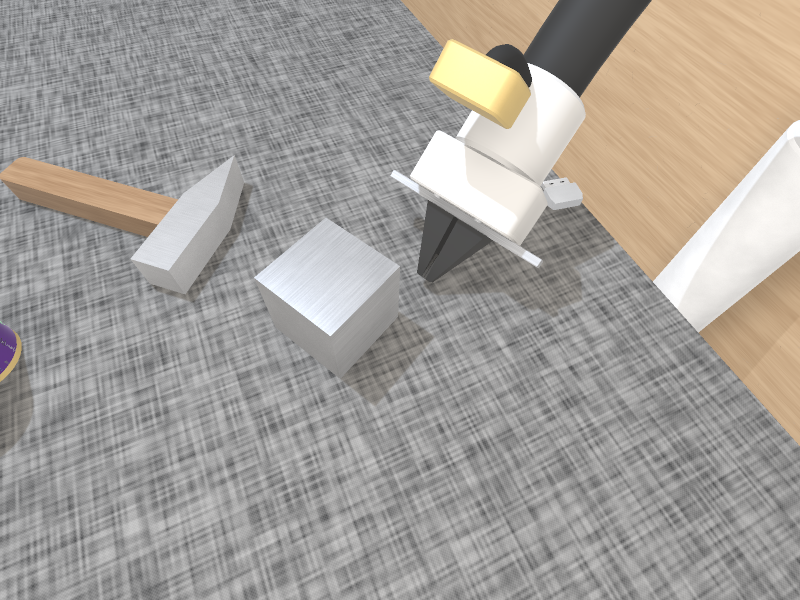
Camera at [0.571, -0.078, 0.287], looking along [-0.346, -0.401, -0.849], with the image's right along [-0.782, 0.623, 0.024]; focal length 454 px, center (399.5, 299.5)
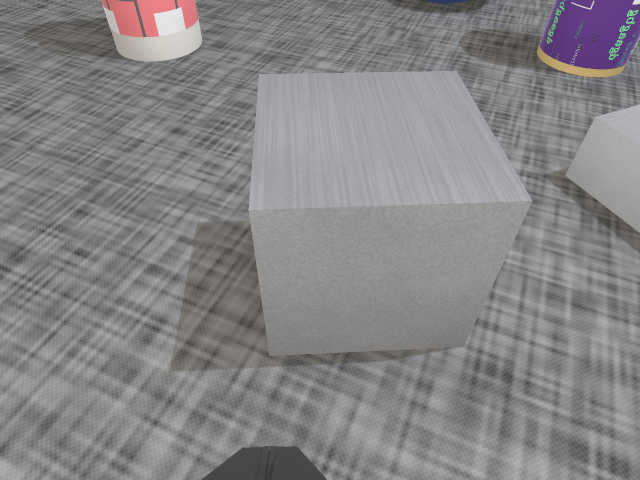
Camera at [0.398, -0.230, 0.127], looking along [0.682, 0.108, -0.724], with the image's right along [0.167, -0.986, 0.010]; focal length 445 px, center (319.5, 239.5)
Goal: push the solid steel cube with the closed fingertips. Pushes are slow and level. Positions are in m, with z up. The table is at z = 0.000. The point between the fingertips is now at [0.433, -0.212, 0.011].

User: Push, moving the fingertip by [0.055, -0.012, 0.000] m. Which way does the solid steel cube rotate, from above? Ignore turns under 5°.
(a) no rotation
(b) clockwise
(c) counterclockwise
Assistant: a

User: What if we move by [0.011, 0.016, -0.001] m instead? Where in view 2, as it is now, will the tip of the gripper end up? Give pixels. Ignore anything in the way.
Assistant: [220, 402]

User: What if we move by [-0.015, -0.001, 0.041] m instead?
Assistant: [232, 466]

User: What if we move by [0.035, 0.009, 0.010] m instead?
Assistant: [267, 308]
